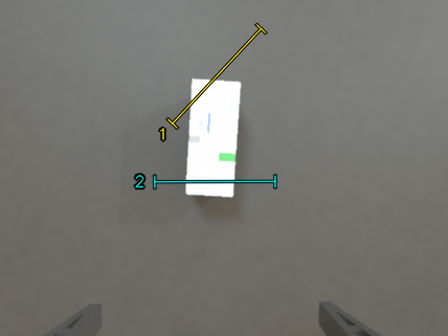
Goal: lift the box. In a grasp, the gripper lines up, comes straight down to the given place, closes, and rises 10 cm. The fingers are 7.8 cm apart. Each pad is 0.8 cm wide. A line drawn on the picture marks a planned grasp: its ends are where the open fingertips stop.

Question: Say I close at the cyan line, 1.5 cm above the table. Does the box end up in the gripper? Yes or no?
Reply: Yes
